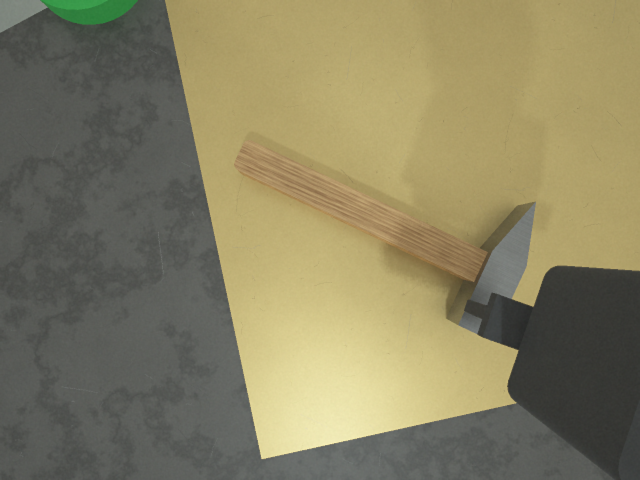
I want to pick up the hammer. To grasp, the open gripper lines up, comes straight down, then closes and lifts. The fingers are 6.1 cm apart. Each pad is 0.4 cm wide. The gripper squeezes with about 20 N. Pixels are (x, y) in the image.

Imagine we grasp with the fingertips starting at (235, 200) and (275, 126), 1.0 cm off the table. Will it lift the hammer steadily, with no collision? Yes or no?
No
